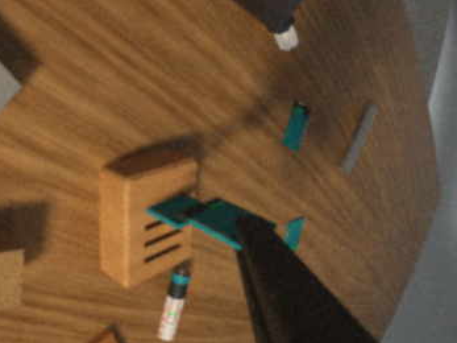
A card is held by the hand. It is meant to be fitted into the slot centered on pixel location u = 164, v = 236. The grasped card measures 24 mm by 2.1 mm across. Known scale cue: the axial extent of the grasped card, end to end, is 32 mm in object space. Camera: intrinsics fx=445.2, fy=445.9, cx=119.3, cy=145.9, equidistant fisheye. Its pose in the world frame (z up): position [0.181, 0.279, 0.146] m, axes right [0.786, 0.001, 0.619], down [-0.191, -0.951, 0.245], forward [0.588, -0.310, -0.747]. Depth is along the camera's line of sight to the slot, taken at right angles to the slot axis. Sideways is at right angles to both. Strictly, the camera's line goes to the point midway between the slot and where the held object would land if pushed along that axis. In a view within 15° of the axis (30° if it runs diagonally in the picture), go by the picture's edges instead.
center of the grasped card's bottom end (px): (197, 206)
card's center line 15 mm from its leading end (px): (225, 219)
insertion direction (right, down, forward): [-0.62, -0.24, 0.75]
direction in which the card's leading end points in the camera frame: [-0.62, -0.28, 0.74]

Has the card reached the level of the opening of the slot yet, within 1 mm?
no
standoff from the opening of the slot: 18 mm
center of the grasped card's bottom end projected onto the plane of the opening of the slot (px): (166, 192)
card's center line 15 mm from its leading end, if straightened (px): (225, 218)

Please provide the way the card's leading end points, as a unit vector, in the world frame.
[0.00, 0.03, -1.00]

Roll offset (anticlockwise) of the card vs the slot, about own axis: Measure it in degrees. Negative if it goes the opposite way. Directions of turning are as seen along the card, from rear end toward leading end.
0

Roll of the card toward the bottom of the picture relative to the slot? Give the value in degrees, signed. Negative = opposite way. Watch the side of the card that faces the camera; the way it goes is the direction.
0

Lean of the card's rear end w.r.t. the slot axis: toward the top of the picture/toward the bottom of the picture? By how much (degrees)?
down, 2 deg

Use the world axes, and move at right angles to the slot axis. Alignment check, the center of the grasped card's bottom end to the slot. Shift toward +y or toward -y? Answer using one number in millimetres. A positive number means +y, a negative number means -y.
-22

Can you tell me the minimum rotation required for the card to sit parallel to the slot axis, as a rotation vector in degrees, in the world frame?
[-2, 0, 0]

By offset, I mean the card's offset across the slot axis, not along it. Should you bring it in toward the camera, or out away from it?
Out away from it
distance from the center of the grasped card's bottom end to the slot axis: 22 mm
